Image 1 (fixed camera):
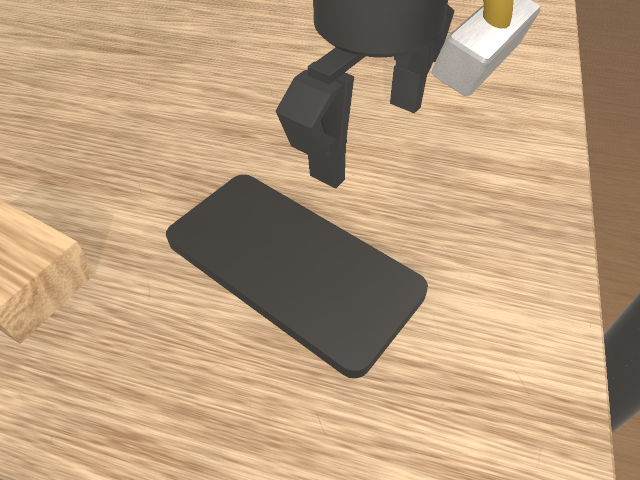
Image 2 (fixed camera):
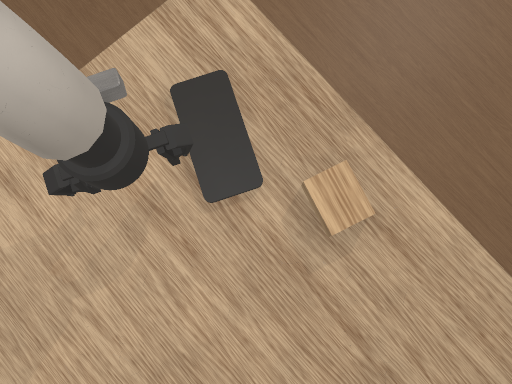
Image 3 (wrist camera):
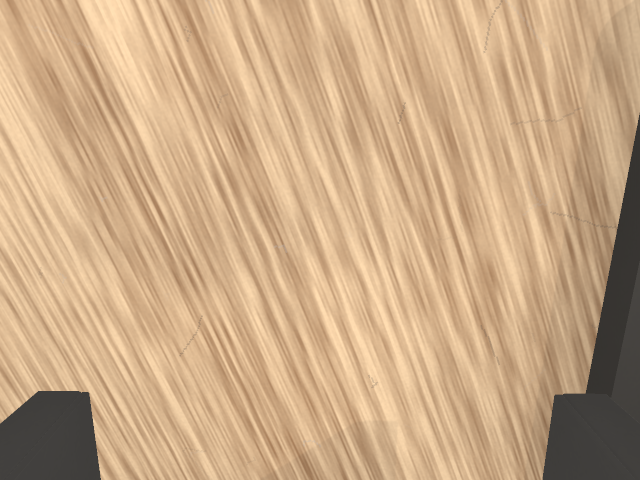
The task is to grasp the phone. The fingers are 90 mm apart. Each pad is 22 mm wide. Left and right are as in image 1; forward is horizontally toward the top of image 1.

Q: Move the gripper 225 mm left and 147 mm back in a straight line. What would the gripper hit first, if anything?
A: The block
